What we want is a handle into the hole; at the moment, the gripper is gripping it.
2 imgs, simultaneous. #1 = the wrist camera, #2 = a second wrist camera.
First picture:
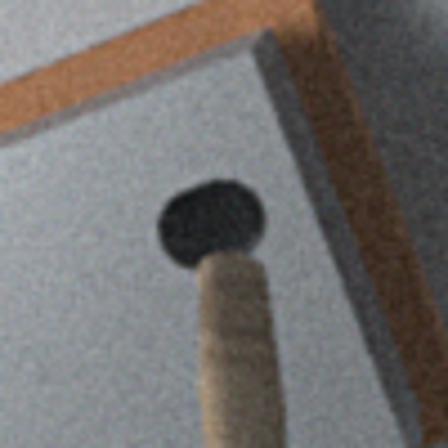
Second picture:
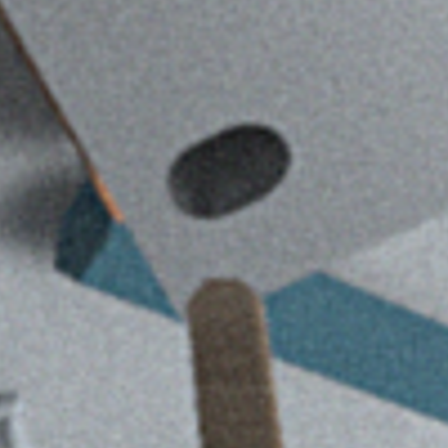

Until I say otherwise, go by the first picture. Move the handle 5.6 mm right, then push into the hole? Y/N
No. That move goes the wrong way. Swing the handle's rear end 7.7 deg left and 4.6 deg up in the image, pivoting on its leading end. Twist it 26.3 deg counterclockwise, as seen from its rear end. Move the handle 5.6 mm left. Then push it straight in.
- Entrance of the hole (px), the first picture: (211, 225)
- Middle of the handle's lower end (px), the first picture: (231, 265)
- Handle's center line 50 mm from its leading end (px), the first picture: (243, 409)
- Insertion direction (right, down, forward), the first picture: [0.19, -0.27, 0.94]
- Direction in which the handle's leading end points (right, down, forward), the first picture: [0.06, -0.35, 0.93]
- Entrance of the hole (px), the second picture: (228, 172)
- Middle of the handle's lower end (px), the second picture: (222, 288)
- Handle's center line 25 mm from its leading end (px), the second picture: (238, 417)
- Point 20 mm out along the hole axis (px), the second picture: (260, 268)
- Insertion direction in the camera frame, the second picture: [-0.17, -0.78, 0.60]
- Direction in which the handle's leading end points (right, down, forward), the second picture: [-0.04, -0.75, 0.67]
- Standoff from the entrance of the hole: 23.2 mm
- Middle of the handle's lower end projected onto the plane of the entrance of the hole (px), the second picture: (187, 175)
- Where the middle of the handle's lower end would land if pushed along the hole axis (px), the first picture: (247, 228)
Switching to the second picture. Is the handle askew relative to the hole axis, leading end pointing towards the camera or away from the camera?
Away
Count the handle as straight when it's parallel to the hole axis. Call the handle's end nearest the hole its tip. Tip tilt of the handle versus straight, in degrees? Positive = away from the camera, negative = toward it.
+6.7°
